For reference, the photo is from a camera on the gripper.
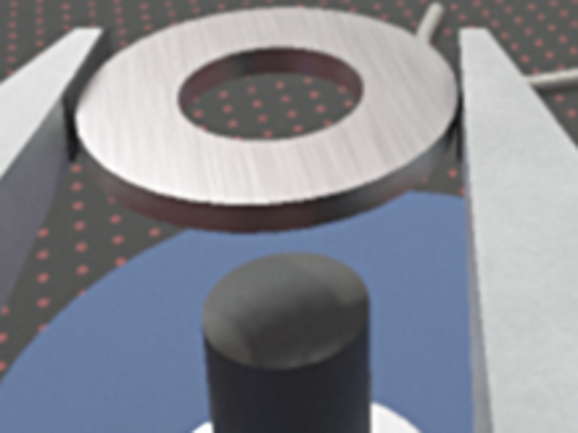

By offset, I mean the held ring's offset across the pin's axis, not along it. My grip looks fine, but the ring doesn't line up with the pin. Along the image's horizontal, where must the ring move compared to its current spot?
To the right of it.
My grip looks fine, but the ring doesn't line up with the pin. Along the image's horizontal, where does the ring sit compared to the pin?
To the left of it.
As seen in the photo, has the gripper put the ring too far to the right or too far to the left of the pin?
It has put it too far to the left.
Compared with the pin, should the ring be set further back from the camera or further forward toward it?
Further back
